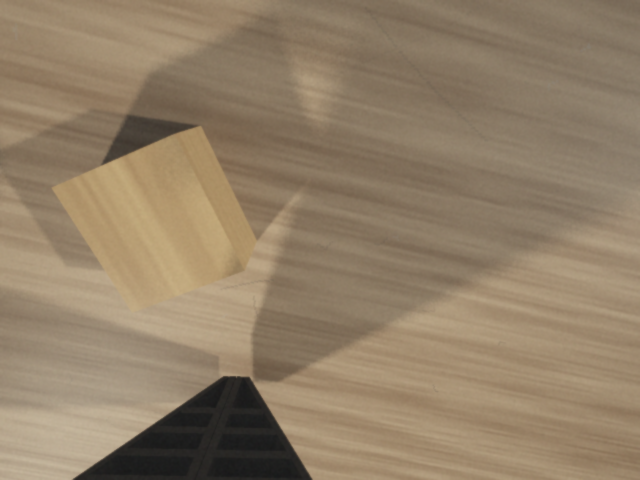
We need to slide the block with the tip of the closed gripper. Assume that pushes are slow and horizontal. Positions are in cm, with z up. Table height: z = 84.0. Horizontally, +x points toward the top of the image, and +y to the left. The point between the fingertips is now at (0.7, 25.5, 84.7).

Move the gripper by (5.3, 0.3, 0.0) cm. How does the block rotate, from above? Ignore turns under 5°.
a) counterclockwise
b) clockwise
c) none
a

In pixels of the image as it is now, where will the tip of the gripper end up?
(206, 209)

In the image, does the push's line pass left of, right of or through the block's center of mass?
Right of it
